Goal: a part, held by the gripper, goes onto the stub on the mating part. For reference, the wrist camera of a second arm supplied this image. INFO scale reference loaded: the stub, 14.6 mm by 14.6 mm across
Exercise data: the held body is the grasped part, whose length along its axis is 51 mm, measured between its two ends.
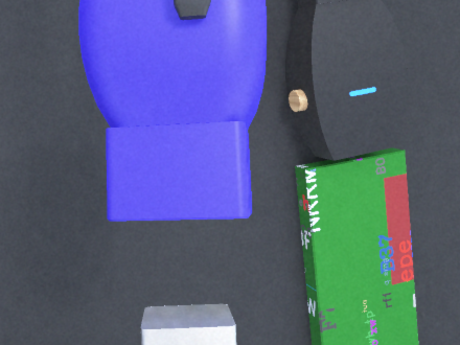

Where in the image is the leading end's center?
(185, 216)
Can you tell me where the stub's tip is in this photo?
(187, 315)
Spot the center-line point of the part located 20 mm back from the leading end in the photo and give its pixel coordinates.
(181, 105)
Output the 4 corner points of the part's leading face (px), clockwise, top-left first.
(104, 221), (136, 215), (252, 213), (249, 218)
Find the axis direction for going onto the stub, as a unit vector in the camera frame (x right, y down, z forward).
[0.05, 1.00, -0.09]
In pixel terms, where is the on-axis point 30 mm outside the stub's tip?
(177, 134)
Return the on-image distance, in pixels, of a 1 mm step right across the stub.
6.1
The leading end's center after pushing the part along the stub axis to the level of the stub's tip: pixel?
(189, 307)
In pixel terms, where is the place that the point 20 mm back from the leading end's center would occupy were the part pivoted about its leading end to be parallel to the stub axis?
(179, 104)
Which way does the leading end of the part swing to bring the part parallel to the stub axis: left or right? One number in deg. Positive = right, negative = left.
1
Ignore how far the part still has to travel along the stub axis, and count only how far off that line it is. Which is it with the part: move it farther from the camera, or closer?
Move it closer to the camera, 5.4 mm.
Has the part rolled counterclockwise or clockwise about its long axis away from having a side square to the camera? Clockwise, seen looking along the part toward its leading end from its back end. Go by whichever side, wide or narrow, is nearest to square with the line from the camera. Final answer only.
clockwise
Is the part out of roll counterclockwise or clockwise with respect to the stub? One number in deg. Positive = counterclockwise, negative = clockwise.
-9
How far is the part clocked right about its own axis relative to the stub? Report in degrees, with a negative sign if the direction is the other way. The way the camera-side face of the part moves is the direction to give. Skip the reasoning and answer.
-9
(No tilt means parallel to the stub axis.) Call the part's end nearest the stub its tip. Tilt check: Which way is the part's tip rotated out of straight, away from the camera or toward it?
The tip is rotated 2° toward the camera.
